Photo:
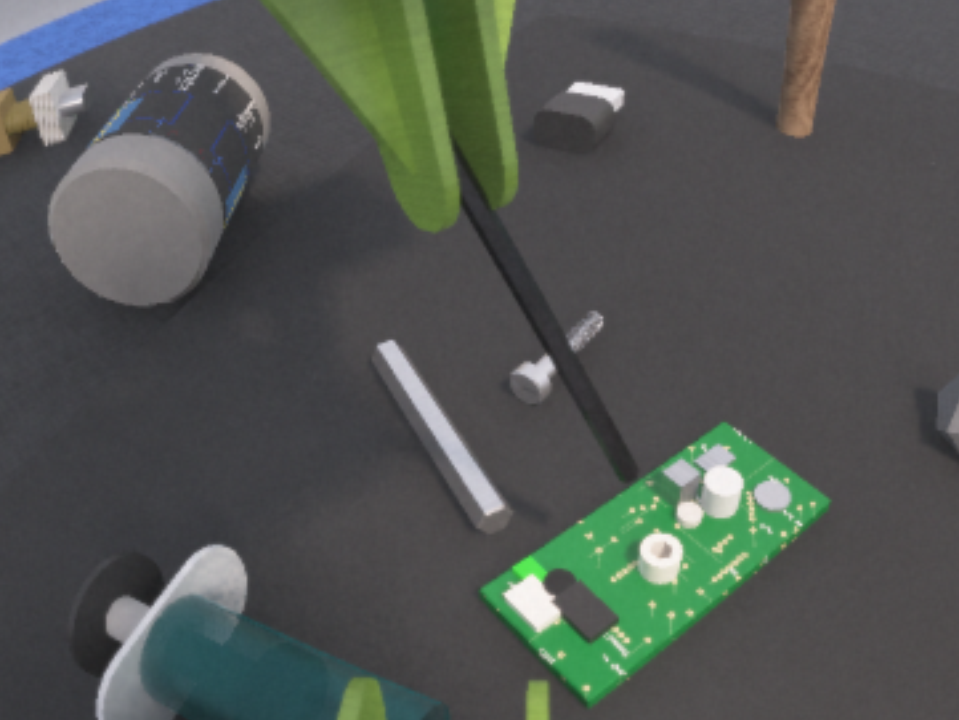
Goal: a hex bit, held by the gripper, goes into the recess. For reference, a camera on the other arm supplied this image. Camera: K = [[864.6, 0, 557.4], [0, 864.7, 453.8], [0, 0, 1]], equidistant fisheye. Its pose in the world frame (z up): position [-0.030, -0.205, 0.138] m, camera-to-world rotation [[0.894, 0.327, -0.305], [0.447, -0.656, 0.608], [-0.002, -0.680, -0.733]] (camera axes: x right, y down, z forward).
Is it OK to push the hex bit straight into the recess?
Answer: Not yet. Swing the hex bit's tail end 27 deg right and 4 deg to the near side, pivoting on its tip. Roll it 4 deg clockwise, as seen from its tail end. Shift the hex bit 7.0 mm right and 1.8 mm to the far side. Then push it straight in.

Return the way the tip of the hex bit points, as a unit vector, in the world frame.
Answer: [0.45, 0.07, -0.89]

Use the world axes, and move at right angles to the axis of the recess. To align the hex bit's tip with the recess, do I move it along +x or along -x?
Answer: +x

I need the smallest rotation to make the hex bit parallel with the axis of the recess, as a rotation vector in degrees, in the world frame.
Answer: [-4, 27, 0]

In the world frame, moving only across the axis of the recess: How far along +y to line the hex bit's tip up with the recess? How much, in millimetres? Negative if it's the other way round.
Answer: 3.8

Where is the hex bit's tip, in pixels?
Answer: (629, 476)

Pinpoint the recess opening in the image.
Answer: (661, 549)

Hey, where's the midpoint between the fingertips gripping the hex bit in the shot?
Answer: (462, 216)

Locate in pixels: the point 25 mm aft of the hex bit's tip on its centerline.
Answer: (565, 360)

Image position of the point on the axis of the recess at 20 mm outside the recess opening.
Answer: (672, 478)

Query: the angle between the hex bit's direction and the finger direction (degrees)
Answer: 16 deg

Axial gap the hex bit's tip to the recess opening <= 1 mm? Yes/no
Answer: no

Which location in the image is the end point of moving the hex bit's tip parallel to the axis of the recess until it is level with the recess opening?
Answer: (622, 552)
